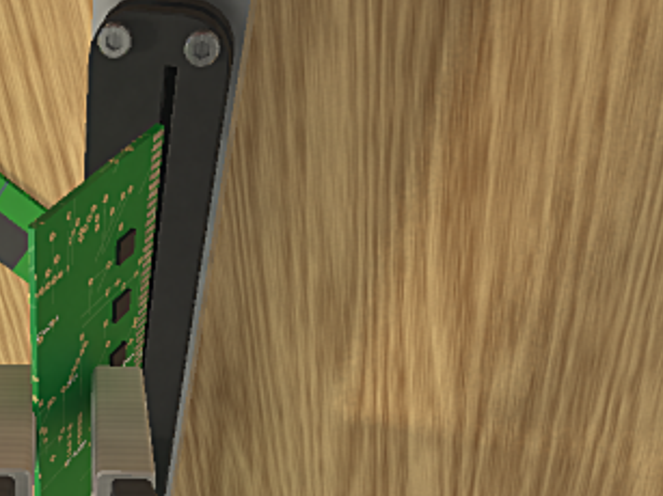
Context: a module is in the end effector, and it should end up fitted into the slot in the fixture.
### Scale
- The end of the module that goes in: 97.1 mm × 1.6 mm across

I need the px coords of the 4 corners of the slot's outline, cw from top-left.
(164, 76), (176, 77), (138, 418), (130, 416)
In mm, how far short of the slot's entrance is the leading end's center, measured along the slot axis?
16 mm
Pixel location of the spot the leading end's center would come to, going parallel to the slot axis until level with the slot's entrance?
(155, 288)
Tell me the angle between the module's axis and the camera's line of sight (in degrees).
46°
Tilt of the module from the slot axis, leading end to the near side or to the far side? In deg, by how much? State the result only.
near side, 4°
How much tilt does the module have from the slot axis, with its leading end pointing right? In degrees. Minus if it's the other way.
18
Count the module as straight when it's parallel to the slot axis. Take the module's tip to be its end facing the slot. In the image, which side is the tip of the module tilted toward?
Right
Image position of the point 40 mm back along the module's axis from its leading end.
(41, 435)
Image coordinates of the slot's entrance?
(149, 275)
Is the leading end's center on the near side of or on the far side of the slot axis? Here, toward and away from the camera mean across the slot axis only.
far side
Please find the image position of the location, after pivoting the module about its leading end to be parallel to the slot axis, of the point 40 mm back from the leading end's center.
(101, 454)
